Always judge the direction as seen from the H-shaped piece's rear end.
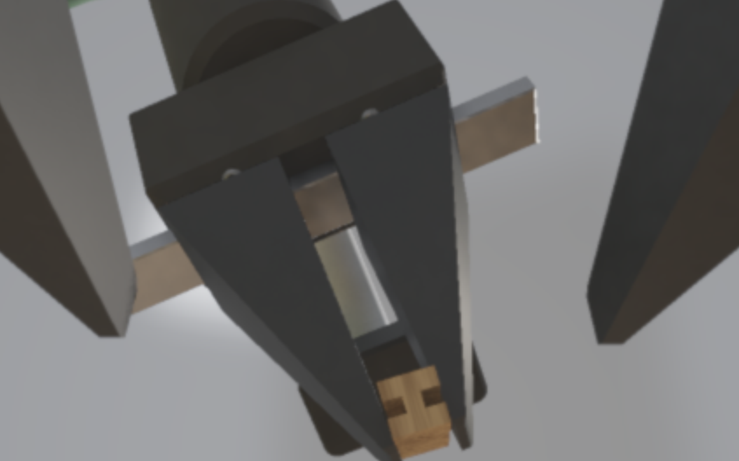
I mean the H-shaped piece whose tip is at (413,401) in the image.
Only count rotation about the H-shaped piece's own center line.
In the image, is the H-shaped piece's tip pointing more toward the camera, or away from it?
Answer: toward

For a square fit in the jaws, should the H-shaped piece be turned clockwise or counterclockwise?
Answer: clockwise

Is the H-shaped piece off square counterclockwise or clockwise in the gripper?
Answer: counterclockwise
